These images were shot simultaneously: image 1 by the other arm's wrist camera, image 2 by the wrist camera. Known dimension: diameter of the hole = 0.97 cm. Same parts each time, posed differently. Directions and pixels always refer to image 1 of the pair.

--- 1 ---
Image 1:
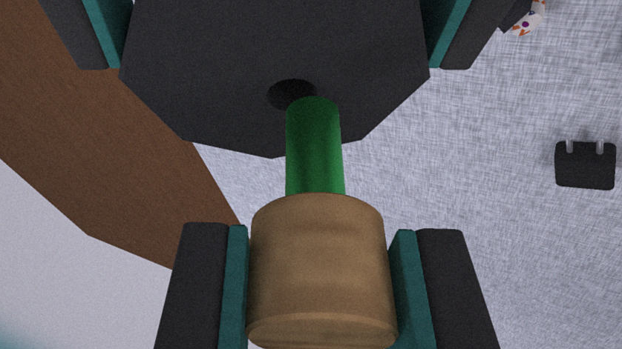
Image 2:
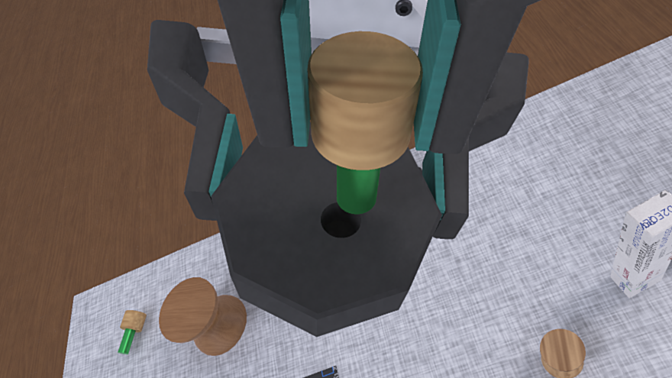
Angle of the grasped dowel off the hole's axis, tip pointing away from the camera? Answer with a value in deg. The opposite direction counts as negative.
4.7
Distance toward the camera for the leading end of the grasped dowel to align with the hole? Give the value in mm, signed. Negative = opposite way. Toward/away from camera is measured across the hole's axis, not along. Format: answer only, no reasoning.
-2
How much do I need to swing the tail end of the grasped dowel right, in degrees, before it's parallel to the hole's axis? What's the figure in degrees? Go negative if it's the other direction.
2.0
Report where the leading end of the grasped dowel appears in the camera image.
(312,114)
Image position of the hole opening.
(292,95)
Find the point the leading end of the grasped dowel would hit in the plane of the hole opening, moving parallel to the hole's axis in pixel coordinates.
(310,86)
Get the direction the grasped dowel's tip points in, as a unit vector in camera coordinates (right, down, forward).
[0.04, -0.79, 0.62]

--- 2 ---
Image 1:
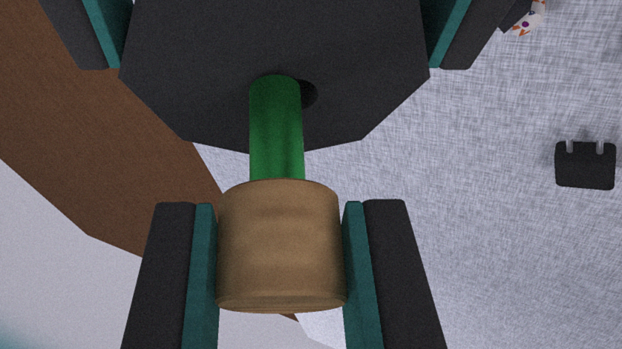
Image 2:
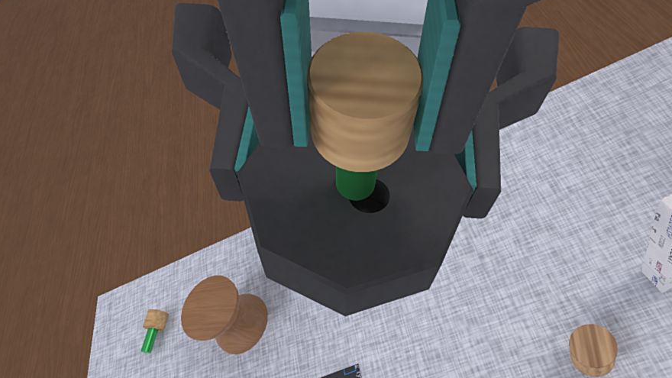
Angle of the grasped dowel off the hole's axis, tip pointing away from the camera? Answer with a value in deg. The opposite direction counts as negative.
-5.2
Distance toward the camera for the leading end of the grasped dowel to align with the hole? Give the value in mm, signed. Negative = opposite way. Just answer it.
-3
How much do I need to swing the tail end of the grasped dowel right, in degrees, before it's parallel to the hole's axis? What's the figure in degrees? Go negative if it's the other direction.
-0.2
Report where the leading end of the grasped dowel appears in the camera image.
(274,89)
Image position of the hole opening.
(292,95)
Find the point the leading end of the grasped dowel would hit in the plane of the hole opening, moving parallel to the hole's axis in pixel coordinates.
(274,86)
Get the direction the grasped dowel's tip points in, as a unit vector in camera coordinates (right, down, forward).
[-0.01, -0.88, 0.48]

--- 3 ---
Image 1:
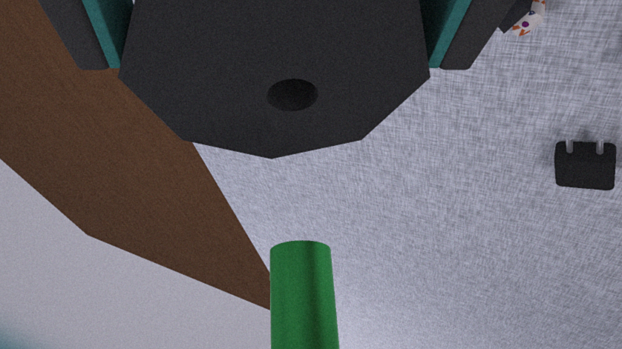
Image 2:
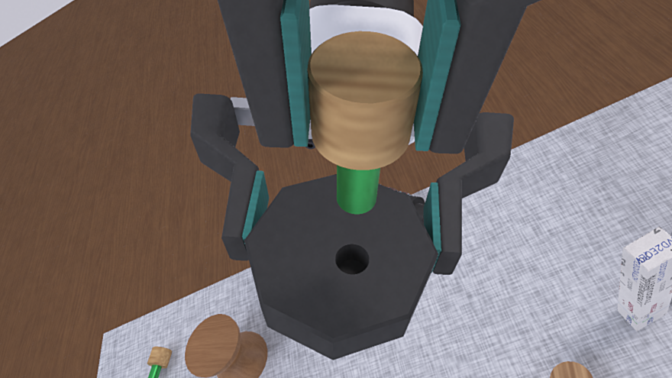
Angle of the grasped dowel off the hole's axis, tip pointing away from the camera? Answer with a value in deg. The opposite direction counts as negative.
0.0
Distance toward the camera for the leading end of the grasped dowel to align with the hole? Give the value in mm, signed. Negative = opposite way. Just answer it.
0
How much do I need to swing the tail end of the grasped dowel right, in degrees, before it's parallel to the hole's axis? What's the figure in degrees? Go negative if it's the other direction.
0.0
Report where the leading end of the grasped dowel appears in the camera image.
(300,251)
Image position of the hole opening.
(292,95)
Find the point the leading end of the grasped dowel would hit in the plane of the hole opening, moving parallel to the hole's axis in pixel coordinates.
(292,95)
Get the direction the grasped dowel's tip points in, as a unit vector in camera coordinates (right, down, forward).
[0.00, -0.83, 0.56]

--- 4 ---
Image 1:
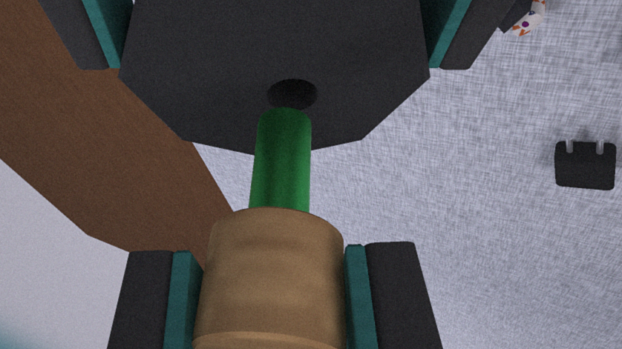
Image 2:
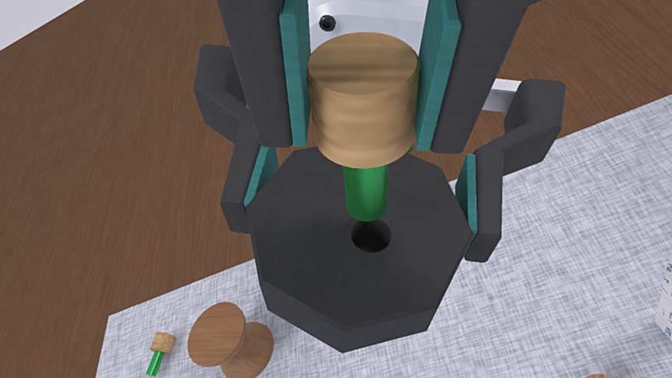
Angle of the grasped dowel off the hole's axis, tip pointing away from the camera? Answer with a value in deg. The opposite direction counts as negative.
5.1
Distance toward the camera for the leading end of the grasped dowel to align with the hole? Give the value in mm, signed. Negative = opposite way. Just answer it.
-3
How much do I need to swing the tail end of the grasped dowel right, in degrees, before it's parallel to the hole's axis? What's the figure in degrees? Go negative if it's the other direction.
4.7
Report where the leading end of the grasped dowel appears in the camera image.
(284,125)
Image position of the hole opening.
(292,95)
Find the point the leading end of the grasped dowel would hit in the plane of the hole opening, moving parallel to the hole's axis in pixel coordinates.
(283,87)
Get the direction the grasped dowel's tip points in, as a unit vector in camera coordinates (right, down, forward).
[0.09, -0.78, 0.62]
